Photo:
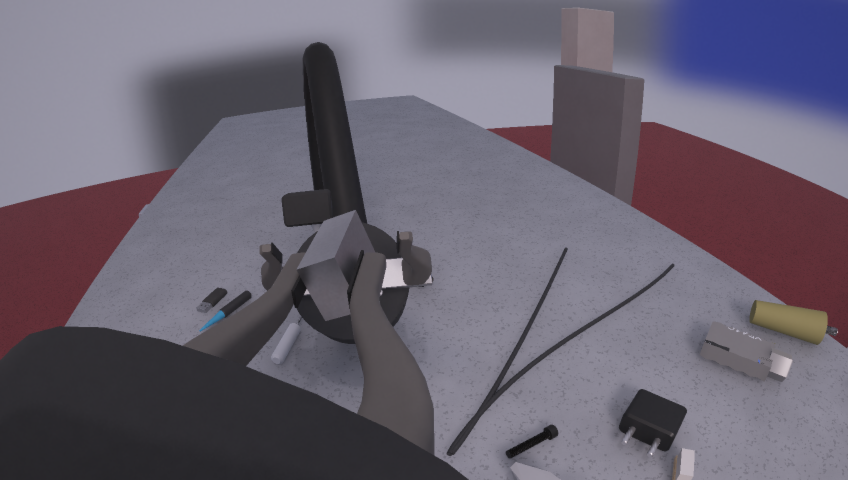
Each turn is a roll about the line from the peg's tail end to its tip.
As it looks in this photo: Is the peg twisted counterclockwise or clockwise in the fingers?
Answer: counterclockwise

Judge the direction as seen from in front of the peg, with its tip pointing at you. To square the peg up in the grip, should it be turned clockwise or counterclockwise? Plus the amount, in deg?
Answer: counterclockwise, 19°

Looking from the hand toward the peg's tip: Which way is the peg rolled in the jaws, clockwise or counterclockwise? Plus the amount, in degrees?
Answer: counterclockwise, 19°

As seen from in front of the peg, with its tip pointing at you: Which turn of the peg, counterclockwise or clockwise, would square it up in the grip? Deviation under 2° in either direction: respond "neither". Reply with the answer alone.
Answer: counterclockwise
